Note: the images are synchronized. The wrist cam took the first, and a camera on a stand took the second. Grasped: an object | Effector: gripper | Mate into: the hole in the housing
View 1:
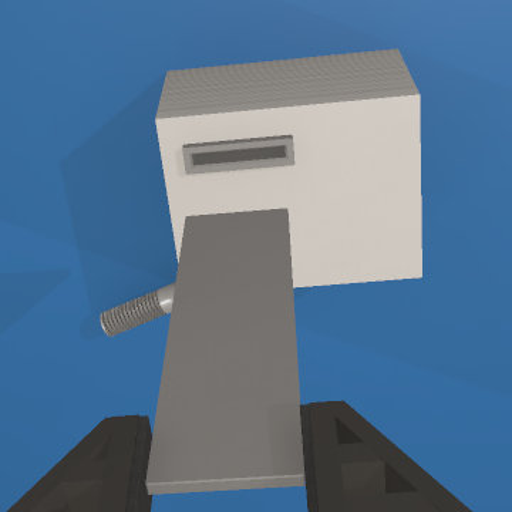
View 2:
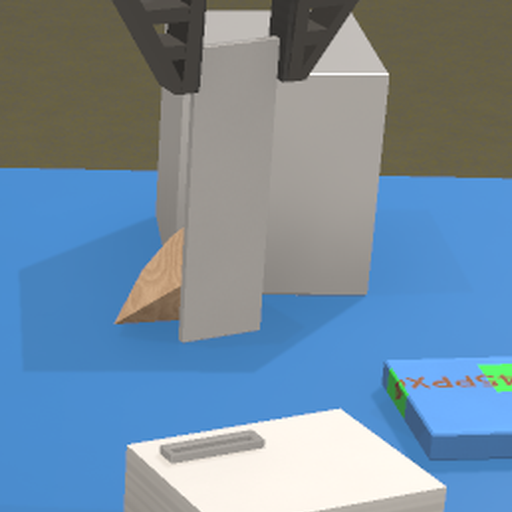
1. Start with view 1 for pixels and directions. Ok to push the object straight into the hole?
Yes. It's lined up and straight, so slide it straight in.
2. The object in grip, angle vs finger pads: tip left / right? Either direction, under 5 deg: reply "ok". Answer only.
ok
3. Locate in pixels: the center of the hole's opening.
[238, 156]
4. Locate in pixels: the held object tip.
[237, 216]
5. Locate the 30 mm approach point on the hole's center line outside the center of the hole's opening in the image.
[237, 220]
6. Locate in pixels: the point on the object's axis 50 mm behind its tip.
[230, 376]
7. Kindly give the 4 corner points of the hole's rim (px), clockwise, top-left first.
[191, 155], [284, 146], [285, 158], [193, 166]
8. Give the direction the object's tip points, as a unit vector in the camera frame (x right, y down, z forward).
[0.03, -0.45, 0.89]
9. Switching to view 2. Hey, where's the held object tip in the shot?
[219, 335]
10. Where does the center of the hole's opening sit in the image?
[212, 442]
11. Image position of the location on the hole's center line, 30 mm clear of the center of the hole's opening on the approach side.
[220, 330]
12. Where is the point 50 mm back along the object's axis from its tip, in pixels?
[231, 134]
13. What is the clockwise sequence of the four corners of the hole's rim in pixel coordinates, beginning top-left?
[170, 447], [248, 433], [254, 438], [175, 452]
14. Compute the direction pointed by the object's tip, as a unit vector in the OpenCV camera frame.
[0.02, 0.87, 0.49]
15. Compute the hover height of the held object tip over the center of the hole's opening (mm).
29 mm
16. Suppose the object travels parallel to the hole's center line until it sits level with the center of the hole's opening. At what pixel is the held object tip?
[212, 442]
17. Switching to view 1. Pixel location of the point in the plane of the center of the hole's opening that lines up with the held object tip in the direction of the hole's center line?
[238, 155]
